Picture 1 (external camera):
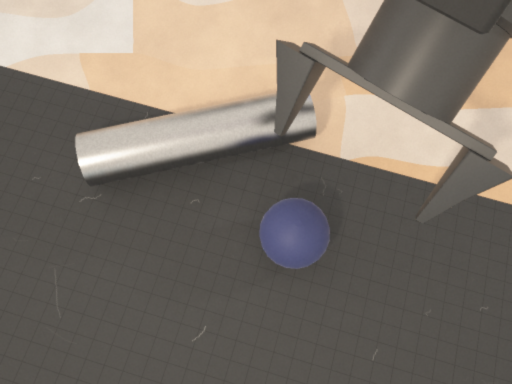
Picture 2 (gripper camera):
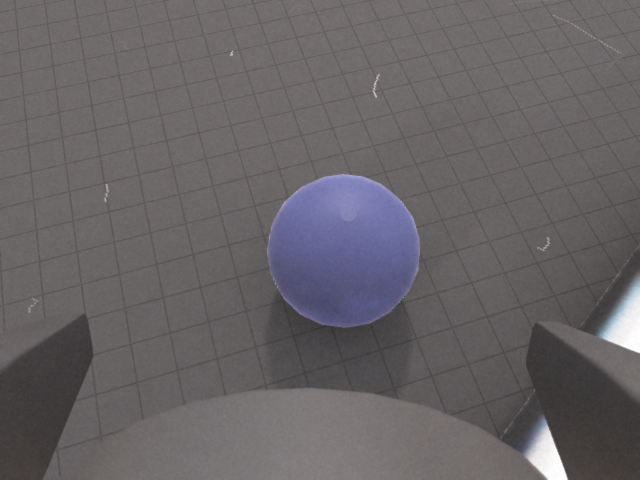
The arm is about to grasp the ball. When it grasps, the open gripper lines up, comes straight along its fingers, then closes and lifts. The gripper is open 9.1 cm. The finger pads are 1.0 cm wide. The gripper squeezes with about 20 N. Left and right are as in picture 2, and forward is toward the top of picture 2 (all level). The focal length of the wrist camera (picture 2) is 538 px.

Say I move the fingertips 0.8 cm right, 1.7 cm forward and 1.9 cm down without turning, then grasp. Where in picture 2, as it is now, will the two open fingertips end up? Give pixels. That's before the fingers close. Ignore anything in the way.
(163, 291) and (523, 298)

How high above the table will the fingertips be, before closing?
3.9 cm

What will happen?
The fingers miss it, and close on air.

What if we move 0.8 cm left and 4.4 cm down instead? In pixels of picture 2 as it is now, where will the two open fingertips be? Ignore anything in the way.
(119, 378) and (445, 384)

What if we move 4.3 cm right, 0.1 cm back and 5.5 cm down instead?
(300, 392) and (603, 397)

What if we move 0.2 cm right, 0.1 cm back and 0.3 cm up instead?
(90, 335) and (544, 343)
